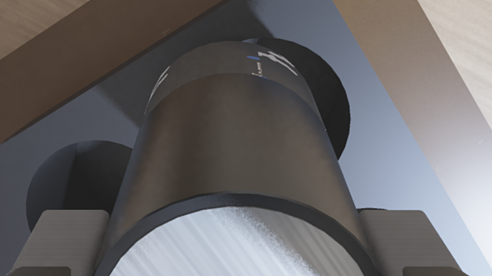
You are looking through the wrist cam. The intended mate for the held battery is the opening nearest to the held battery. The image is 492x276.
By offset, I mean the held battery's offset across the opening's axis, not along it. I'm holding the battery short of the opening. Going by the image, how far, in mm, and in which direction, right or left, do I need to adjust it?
7 mm, right
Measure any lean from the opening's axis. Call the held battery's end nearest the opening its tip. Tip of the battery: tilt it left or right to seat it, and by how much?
Right by 6°
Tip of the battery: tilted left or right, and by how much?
Left by 6°
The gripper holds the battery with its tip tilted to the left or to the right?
The tip is tilted to the left.
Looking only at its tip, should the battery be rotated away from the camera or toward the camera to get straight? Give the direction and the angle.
Away from the camera, 5°
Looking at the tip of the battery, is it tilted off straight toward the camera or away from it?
Toward
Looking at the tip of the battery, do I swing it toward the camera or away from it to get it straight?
Away
